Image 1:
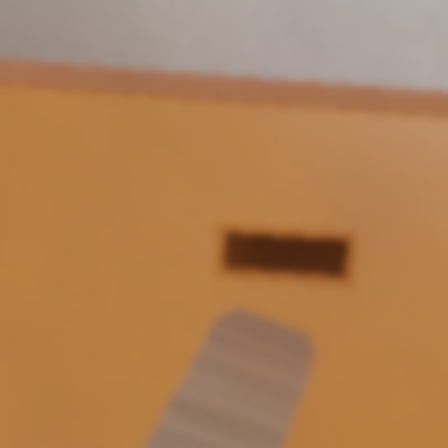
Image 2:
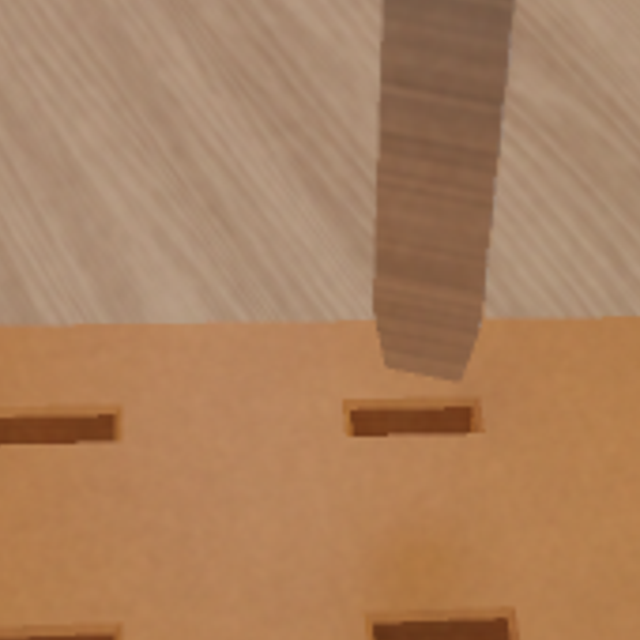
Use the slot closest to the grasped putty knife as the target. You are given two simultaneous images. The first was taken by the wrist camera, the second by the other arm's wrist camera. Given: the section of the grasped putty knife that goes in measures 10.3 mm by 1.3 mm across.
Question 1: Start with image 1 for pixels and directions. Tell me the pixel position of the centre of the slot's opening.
(284, 255)
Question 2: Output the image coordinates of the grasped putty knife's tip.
(272, 323)
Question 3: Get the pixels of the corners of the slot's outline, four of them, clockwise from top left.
(222, 231), (348, 240), (346, 279), (221, 270)
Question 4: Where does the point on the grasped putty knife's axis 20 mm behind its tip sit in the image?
(249, 374)
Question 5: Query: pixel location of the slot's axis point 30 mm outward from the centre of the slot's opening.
(256, 294)
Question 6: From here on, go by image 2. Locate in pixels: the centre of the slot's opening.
(413, 416)
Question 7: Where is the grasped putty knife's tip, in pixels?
(423, 373)
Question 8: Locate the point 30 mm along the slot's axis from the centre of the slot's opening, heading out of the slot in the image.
(428, 176)
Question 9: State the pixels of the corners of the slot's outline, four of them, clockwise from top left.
(349, 404), (473, 401), (477, 428), (352, 431)
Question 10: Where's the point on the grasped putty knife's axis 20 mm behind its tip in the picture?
(434, 218)
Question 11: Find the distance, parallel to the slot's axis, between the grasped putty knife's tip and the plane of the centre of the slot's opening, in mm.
11.1 mm
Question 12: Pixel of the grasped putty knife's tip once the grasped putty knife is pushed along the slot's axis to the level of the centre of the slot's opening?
(418, 454)
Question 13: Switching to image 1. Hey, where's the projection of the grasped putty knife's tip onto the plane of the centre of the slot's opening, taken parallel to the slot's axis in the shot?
(282, 308)
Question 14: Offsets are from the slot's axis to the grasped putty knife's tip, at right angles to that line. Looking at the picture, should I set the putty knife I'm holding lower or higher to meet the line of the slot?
higher
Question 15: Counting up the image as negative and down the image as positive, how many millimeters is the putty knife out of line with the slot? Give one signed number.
+5.5 mm
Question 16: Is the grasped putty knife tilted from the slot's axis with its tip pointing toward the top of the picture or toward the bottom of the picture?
up
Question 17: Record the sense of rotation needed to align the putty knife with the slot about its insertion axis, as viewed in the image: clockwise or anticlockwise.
anticlockwise
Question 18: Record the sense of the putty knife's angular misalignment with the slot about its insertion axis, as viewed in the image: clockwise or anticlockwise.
clockwise
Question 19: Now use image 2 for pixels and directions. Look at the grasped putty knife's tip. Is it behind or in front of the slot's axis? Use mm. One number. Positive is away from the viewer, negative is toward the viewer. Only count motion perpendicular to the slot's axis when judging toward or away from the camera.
-5.5
